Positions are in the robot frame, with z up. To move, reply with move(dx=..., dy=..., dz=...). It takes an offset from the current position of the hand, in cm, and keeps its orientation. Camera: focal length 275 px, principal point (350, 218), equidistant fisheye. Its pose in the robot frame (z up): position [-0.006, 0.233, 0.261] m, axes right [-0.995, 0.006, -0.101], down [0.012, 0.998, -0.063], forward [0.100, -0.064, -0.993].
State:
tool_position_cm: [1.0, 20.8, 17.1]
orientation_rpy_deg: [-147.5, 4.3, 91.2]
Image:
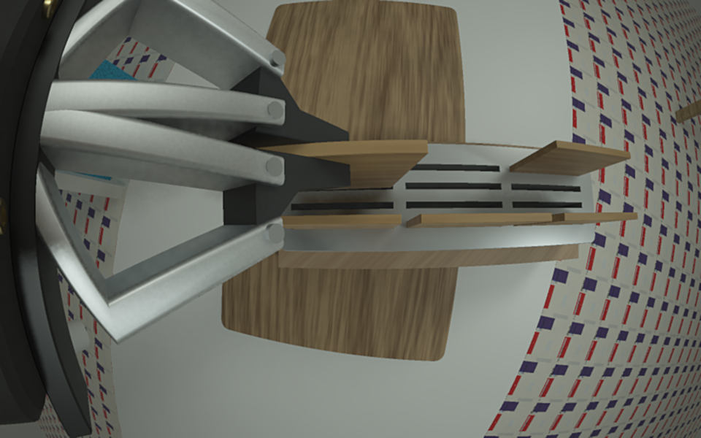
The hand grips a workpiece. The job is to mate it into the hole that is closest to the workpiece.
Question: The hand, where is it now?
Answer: [1.0, 20.8, 17.1]
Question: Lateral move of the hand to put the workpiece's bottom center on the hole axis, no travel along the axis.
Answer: move(dx=-0.1, dy=0.0, dz=0.0)
